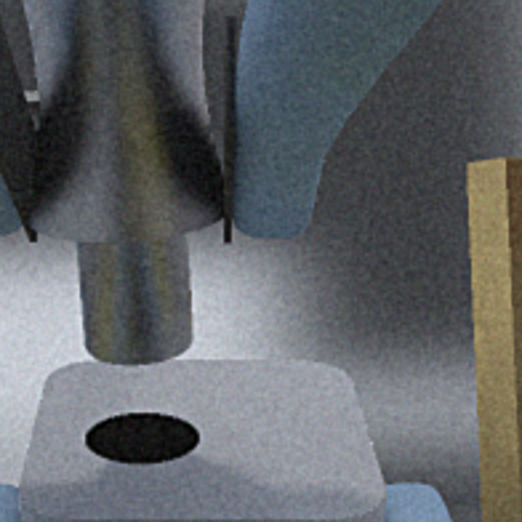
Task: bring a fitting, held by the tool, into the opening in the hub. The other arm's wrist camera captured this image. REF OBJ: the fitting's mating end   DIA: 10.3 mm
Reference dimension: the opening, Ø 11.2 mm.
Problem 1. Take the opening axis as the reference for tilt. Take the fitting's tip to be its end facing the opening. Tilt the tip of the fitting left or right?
Left
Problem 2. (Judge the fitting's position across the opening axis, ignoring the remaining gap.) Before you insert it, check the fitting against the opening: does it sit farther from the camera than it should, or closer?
Closer
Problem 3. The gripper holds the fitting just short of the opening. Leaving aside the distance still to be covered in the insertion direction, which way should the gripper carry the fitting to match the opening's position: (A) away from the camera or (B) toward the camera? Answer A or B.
A
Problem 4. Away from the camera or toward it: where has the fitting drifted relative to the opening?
Toward it
